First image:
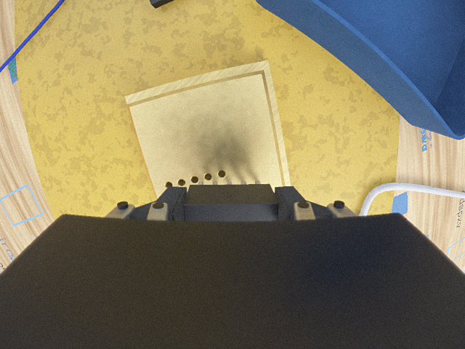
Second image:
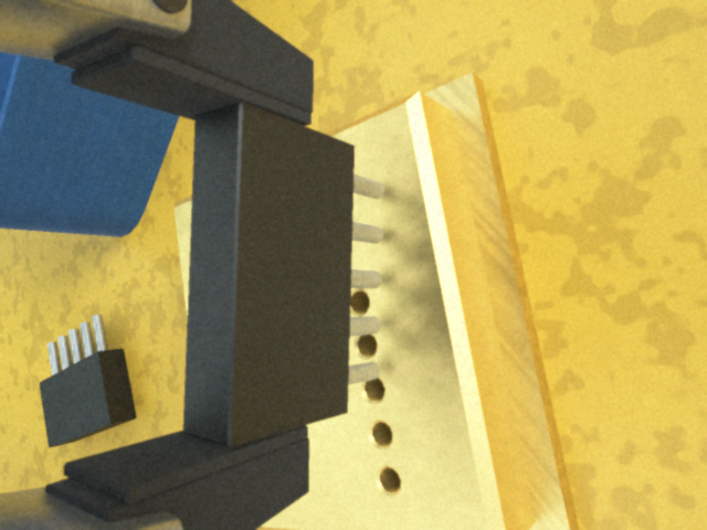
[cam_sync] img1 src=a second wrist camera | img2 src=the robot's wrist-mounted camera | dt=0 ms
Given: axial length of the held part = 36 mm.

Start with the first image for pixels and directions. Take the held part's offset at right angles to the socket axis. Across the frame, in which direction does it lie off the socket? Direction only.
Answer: right
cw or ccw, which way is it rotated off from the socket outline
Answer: cw
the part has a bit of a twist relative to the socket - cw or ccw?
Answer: cw
